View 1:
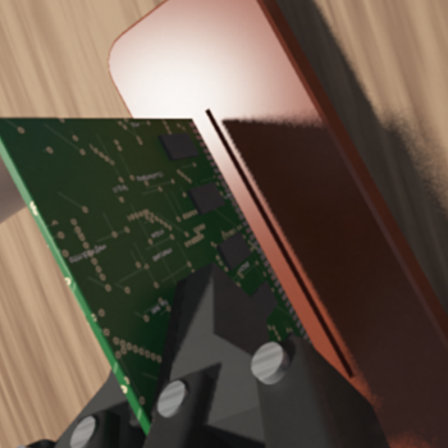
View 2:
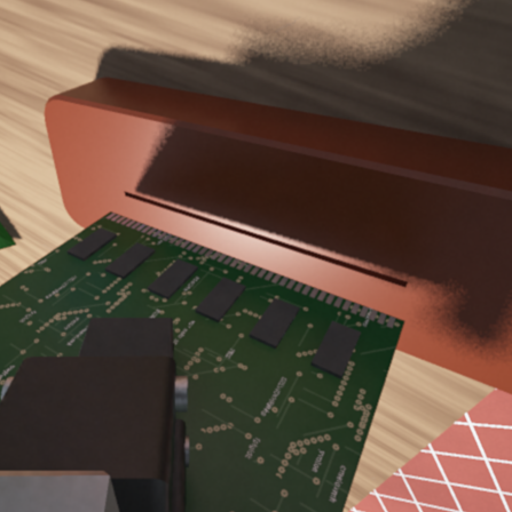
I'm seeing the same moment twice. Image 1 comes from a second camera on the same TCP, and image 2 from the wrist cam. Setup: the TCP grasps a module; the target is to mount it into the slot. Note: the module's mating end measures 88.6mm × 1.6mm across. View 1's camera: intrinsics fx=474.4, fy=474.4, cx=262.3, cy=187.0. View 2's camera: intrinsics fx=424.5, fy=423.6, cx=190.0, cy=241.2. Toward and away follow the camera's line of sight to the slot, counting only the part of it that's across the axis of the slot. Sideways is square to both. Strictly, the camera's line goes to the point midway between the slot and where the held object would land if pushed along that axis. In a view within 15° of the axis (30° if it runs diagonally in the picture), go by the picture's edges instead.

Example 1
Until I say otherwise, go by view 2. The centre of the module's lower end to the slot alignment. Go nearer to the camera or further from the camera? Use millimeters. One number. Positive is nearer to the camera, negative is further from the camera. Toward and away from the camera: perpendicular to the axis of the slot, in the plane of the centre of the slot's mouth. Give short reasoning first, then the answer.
View 2: leading end at [233, 258], slot at [243, 232]
View 1: leading end at [267, 263], slot at [279, 243]
Let g be the gap along the axis, d the offset away from view 2's camera, and s the offset to the right in view 2
s ≈ 2.6 mm
In view 2 it looks 7.4 mm out along the axis: 0.66 g + 0.75 d - 0.01 s = 7.4
In view 1 it looks 1.4 mm across the axis (right is positive): -0.73 d + 0.69 s = 1.4
Solving: g = 10.6 mm, d = 0.5 mm
So: 0.5
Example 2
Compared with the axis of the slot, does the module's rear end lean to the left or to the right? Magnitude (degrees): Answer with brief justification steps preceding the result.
Leading end at [233, 258]
20 mm back along its center line: [193, 301]
If it were straight, that would be at [195, 302]
The difference has a component of 1.7 px to the left
At about 4.13 px/mm, that's 1.7 / 4.13 = 0.4 mm
Its rear end leans asin(0.4 / 20) = 1° that way, so its leading end points to the right
So: Left, 1°
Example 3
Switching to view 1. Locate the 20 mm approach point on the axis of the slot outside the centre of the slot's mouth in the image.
[258, 264]
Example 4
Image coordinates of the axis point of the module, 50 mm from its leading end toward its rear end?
[181, 346]
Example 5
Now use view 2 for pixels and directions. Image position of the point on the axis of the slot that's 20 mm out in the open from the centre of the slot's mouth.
[210, 270]
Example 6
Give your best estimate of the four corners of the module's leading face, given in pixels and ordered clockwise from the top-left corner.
[116, 212], [395, 316], [393, 321], [116, 217]
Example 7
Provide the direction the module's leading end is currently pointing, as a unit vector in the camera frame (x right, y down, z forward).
[0.54, -0.50, 0.67]
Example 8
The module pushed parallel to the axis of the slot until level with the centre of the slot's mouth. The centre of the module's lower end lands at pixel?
[249, 239]
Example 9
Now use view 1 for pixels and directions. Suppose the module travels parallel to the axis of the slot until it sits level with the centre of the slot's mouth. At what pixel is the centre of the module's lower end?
[277, 251]
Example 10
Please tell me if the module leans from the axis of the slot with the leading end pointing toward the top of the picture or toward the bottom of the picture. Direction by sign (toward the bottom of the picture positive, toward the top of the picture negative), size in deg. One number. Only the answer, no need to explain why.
1
